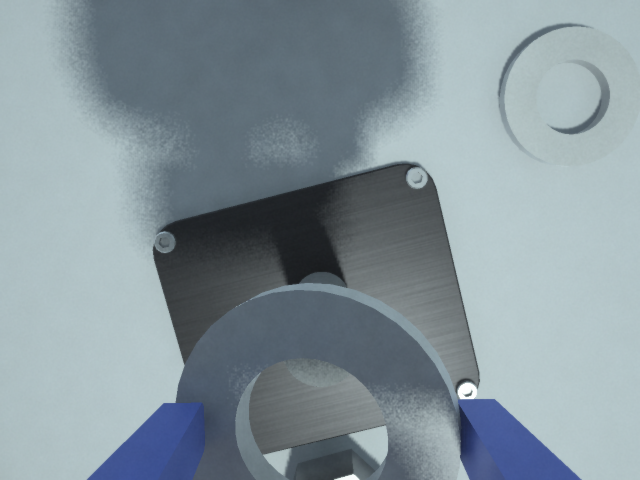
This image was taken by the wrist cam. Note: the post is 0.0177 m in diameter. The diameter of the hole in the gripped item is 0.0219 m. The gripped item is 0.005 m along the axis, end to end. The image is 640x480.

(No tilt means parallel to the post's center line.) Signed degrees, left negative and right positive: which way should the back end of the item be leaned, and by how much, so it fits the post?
+13.7°

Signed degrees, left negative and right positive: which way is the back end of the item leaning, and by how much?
-13.7°

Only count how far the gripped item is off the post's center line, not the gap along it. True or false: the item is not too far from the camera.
True
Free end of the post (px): [320, 349]
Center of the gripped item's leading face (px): [318, 419]
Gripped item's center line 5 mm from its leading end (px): [309, 434]
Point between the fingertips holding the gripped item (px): [329, 422]
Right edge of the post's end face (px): [359, 350]
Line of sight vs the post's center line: 17.0°
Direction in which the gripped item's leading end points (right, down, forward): [0.24, -0.11, 0.96]
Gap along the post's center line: 47.7 mm
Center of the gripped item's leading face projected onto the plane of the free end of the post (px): [320, 332]
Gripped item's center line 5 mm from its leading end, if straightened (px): [318, 434]
